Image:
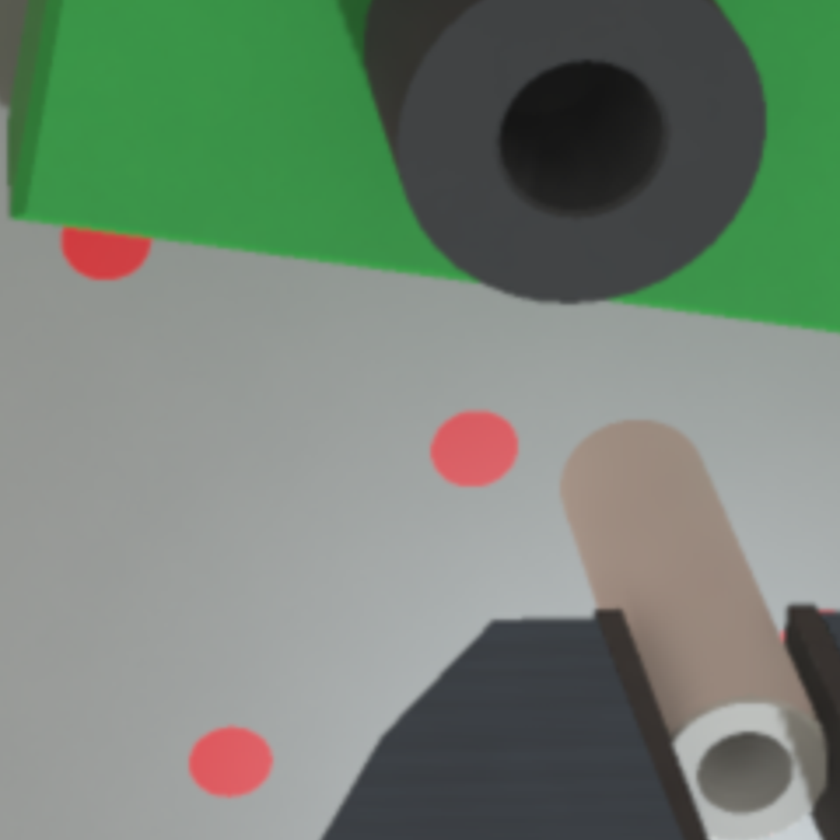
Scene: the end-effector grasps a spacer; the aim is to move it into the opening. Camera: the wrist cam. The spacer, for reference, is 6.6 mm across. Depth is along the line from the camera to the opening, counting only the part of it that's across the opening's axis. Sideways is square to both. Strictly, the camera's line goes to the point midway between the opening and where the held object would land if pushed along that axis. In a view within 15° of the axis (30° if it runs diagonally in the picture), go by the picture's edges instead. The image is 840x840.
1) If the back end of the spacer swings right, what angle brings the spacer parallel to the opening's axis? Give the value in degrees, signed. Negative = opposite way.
1
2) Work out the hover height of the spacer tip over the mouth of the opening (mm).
30 mm
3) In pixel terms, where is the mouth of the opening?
(582, 138)
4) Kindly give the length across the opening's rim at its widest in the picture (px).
166 px
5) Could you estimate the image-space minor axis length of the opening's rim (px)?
146 px
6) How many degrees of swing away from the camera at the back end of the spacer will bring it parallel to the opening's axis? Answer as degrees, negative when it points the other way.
2
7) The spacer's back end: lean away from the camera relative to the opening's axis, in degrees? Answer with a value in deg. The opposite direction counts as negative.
-2
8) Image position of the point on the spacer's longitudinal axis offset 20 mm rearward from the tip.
(732, 740)
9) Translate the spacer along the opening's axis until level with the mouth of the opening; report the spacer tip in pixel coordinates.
(516, 202)
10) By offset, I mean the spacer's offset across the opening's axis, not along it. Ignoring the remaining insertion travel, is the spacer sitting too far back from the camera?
Yes.
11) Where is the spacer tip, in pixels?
(632, 484)
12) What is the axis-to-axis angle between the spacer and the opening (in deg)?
2°
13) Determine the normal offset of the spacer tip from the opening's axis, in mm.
5 mm
